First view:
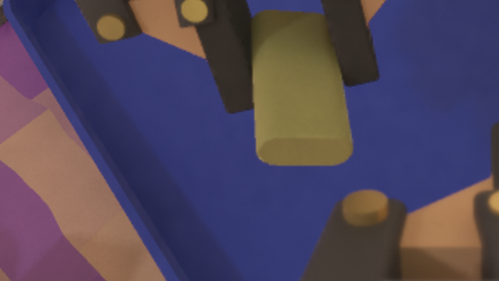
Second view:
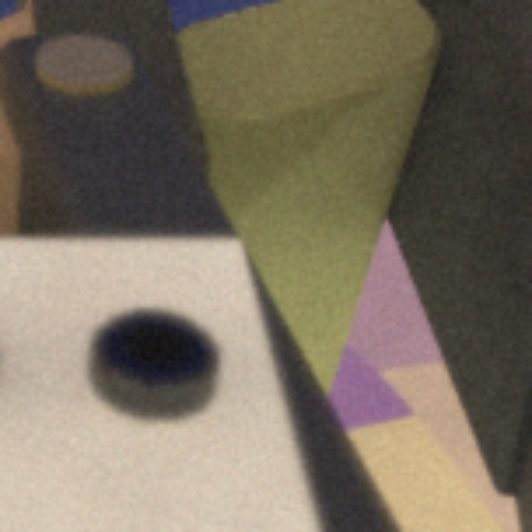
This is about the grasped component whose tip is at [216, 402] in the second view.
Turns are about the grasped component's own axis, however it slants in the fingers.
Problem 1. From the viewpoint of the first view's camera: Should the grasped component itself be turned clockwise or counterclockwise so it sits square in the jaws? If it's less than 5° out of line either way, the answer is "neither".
counterclockwise
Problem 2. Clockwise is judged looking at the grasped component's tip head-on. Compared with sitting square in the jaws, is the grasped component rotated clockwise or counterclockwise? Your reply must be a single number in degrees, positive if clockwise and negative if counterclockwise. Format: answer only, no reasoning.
20
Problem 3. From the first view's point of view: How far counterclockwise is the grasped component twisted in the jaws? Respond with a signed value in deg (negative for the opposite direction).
-20
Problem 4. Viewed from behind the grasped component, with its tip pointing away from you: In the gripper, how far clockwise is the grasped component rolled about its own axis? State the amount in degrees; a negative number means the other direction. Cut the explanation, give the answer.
-20
